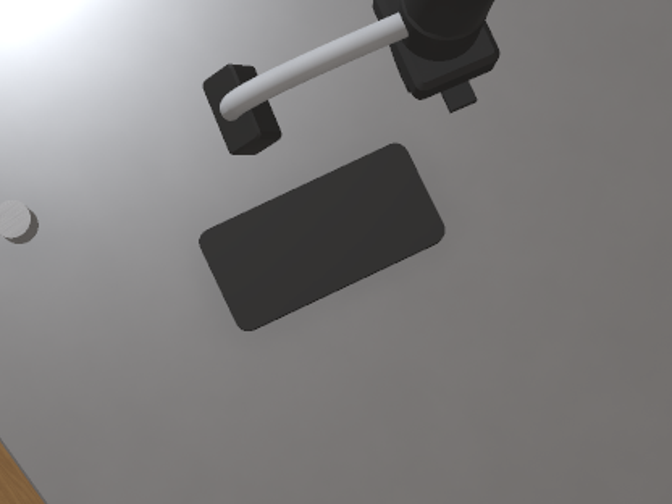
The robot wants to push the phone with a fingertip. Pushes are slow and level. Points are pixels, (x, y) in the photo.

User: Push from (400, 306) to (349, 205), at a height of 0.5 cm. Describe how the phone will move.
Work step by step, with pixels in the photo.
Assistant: In the photo, it goes mostly up.
The center of mass is at (322, 237).
The push's line passes right of the center of mass.
Pushing up, right of the center of mass, turns it counterclockwise.
Answer: It slides, and turns counterclockwise by about 30° (seen from above).
